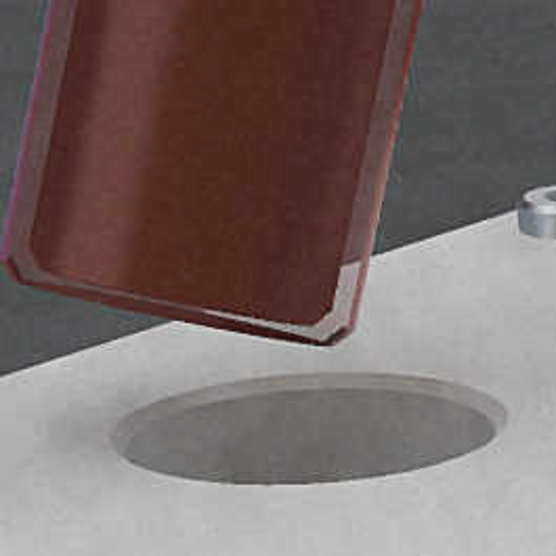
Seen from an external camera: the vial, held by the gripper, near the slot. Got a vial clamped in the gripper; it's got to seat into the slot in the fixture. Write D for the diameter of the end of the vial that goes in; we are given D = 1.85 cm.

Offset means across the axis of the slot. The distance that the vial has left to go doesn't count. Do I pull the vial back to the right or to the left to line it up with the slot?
right
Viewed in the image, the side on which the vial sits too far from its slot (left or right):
Left
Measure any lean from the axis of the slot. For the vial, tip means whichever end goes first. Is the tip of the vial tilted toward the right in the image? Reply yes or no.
no
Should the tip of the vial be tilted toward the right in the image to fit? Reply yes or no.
yes
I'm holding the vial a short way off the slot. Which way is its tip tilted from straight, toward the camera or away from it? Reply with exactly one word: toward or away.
toward
